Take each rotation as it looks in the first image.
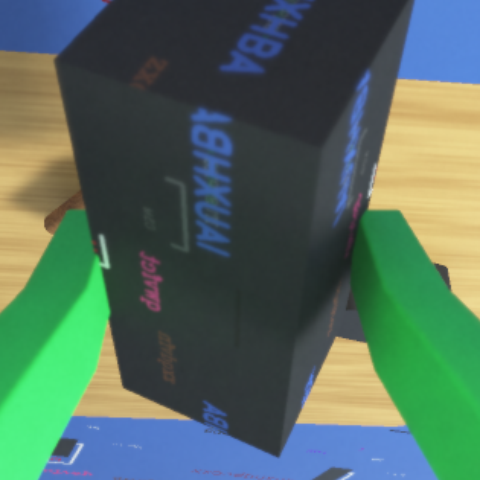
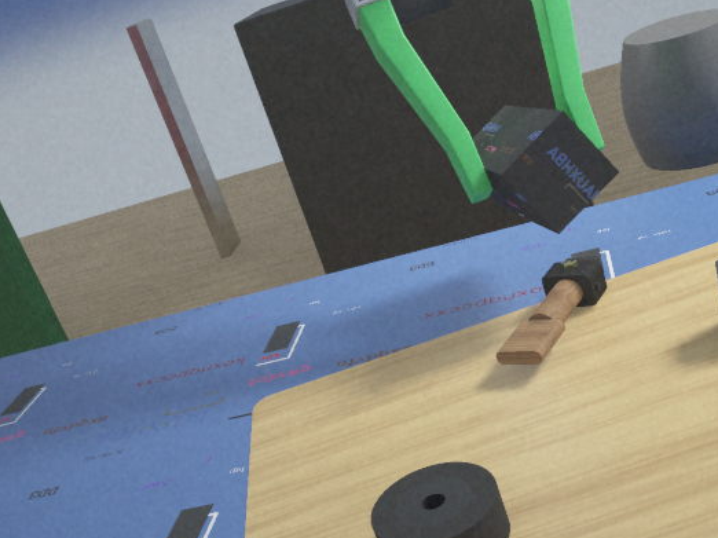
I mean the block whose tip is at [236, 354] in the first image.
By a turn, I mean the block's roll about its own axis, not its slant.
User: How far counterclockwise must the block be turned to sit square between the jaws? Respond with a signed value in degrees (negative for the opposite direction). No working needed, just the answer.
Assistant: 26
